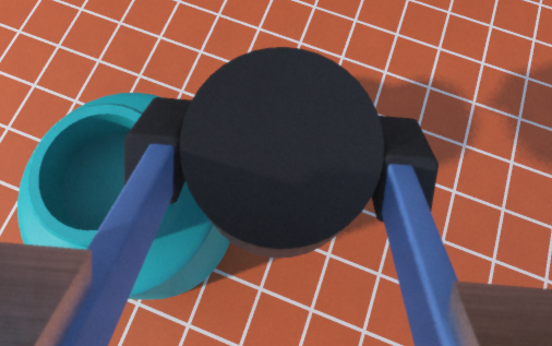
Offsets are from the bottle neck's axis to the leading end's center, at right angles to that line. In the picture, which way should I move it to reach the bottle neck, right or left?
left
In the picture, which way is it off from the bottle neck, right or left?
right
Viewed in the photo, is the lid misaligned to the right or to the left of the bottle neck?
Right
